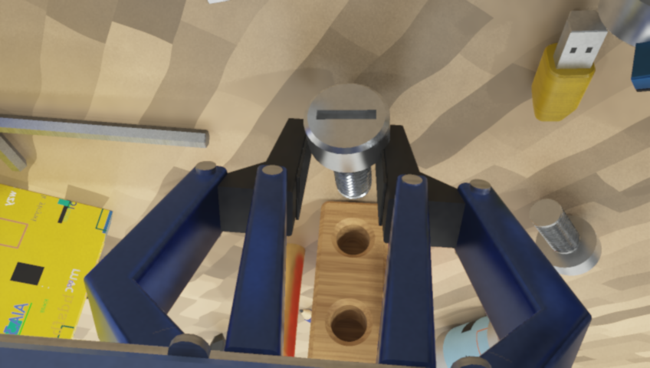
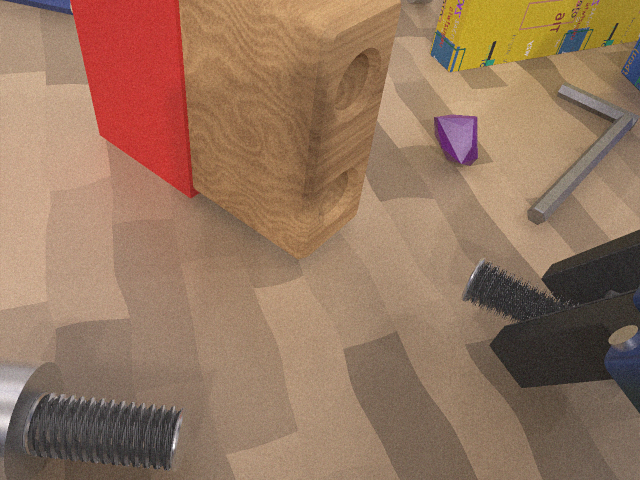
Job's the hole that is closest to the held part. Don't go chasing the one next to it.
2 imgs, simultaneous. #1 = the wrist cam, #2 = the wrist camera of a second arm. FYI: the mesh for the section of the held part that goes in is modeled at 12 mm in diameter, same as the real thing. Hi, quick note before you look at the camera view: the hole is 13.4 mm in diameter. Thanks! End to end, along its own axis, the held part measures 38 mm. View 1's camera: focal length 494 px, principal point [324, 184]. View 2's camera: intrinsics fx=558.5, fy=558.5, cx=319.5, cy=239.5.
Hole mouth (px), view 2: [338, 197]
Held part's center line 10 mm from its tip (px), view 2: [511, 298]
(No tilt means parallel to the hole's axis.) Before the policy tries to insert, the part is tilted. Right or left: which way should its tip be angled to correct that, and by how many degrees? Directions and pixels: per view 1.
Left, 4 degrees
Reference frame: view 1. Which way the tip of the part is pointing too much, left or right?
It points too much to the right.
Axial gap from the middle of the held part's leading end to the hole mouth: 40 mm
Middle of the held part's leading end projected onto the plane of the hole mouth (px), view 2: [339, 198]
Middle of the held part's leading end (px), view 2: [471, 278]
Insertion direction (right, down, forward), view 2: [-0.78, -0.51, 0.37]
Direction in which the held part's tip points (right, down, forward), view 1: [0.10, 0.47, 0.88]
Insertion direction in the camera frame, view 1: [0.03, 0.52, 0.86]
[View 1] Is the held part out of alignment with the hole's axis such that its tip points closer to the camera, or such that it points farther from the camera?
Farther
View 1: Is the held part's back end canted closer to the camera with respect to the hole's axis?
Yes
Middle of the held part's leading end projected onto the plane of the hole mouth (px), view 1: [351, 235]
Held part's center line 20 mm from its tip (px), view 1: [350, 151]
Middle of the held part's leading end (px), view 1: [354, 183]
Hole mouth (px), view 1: [353, 237]
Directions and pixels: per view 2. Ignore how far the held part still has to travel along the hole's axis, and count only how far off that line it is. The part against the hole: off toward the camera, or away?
away
